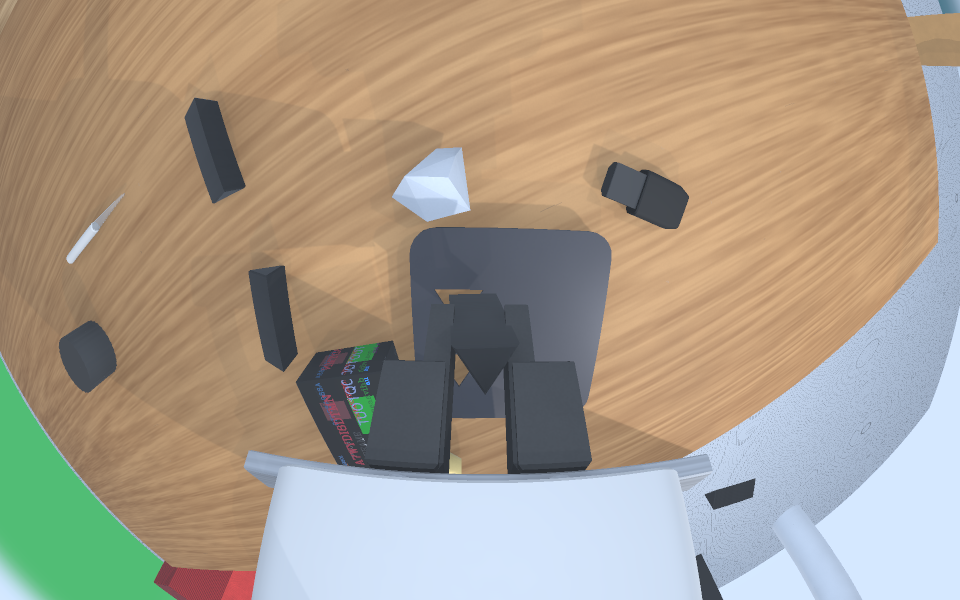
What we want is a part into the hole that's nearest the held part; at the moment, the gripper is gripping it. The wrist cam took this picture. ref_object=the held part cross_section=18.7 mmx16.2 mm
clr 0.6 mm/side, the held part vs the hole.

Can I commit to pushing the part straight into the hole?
Not yet. Tilt the part's tail end 3° to the left and 4° away from the viewer, pivoting on its tip. Move the part 5.7 mm to the left and 1.8 mm away from the viewer. Then guide it straight in.

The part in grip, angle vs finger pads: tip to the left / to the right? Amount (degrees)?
left, 5°

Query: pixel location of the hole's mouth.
(458, 303)

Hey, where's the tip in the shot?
(472, 306)

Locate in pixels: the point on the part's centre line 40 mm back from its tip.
(482, 348)

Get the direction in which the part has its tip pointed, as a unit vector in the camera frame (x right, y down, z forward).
[-0.09, -0.30, 0.95]

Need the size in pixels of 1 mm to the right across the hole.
2.4

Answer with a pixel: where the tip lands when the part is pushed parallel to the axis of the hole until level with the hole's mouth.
(472, 299)

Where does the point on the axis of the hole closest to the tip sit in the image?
(458, 310)
